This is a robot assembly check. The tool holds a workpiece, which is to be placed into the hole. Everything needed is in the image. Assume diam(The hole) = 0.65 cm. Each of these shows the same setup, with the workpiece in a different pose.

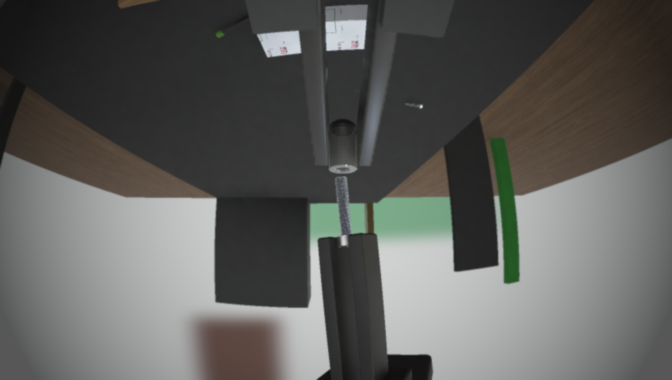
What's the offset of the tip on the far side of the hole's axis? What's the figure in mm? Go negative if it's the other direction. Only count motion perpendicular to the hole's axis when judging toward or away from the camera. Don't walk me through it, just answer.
-2.0
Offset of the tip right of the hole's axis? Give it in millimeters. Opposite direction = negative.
-1.0
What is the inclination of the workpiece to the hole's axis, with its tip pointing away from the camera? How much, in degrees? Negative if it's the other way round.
1

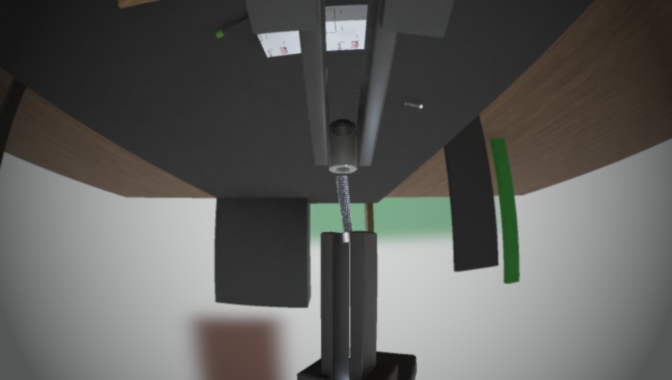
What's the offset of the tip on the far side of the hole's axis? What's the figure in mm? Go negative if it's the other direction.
2.4
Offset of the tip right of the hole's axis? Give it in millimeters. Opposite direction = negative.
-0.7
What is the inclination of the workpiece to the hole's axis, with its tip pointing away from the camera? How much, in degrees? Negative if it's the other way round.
-3

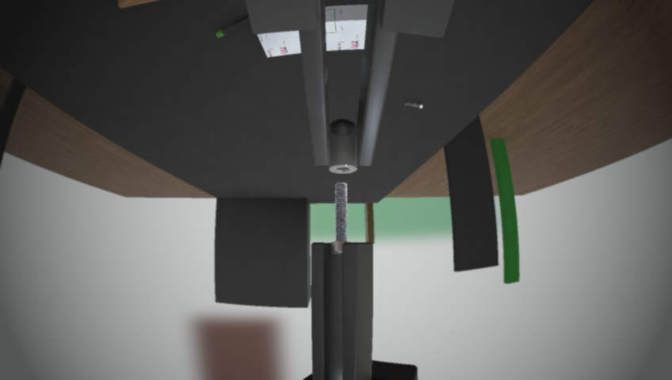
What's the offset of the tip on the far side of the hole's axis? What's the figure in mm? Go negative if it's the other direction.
-1.9
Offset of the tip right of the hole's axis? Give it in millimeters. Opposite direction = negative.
-0.9
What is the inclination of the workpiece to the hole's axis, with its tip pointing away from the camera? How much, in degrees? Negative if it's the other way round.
6

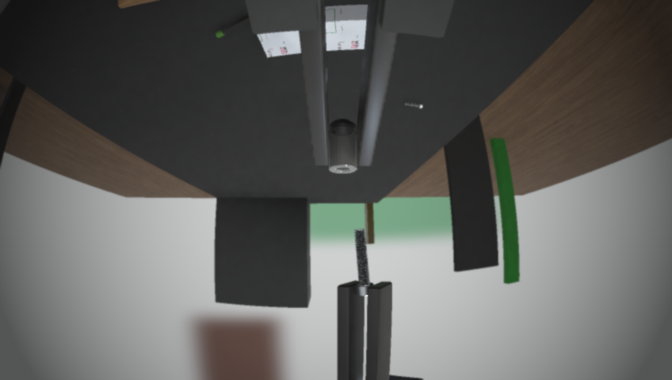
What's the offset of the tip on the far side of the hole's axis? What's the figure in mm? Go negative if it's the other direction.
3.7
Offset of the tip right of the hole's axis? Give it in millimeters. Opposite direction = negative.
7.9
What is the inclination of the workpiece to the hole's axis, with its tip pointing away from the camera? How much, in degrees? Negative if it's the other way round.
-6

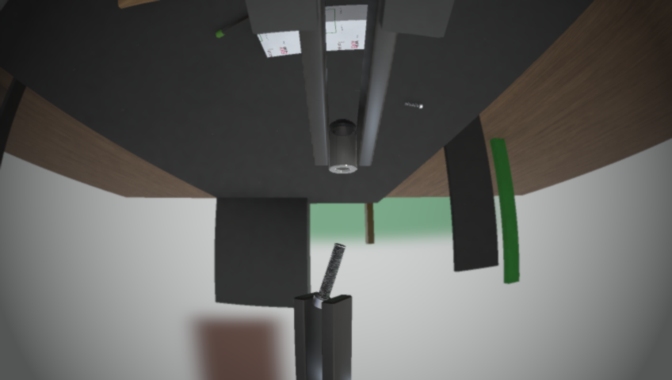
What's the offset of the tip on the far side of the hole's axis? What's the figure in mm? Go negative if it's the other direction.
0.4
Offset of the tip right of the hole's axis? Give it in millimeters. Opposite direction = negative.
-1.3
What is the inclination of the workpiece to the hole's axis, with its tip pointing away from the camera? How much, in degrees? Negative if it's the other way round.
-10

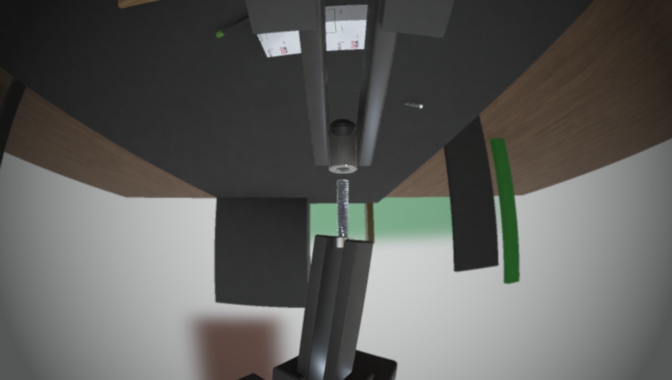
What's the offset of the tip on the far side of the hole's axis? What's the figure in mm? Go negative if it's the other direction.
0.1
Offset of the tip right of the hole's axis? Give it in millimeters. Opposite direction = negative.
-0.1
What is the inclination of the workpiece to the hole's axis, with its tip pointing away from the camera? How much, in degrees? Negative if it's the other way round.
0
